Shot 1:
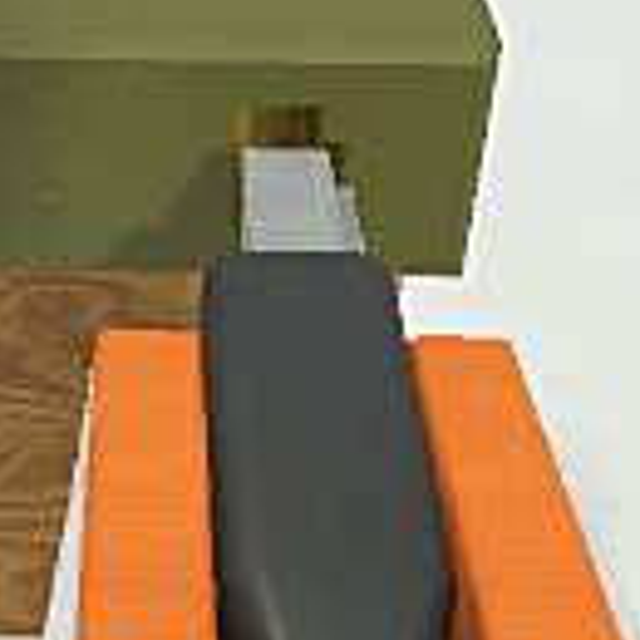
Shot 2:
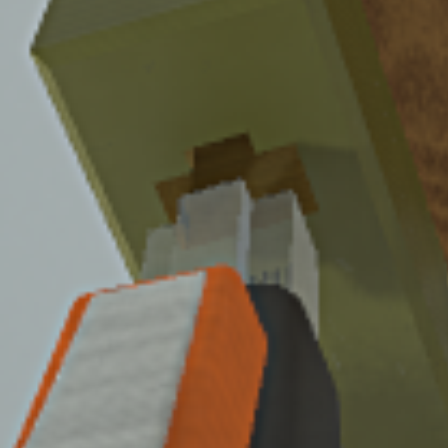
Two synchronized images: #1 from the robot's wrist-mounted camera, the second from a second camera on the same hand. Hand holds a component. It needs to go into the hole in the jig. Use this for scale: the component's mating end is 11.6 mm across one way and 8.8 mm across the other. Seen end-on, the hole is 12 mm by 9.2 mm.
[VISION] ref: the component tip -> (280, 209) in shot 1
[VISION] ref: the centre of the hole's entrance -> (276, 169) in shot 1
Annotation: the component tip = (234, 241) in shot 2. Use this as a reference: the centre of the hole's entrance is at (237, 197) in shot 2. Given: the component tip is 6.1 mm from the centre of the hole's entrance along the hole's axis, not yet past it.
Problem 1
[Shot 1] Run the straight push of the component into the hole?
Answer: Yes. It's lined up and straight, so guide it straight in.
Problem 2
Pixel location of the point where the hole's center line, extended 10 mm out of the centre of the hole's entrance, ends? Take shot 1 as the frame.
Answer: (283, 237)
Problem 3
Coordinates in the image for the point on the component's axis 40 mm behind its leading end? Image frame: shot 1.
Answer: (321, 583)
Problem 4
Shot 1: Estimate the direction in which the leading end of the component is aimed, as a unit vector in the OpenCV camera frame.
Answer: [0.01, -0.60, 0.80]
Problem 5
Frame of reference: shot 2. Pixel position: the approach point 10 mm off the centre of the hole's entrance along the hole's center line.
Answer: (231, 272)
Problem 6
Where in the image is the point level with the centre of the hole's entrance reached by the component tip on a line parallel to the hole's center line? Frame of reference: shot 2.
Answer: (237, 197)
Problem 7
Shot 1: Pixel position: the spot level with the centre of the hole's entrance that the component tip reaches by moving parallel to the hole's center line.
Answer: (276, 169)
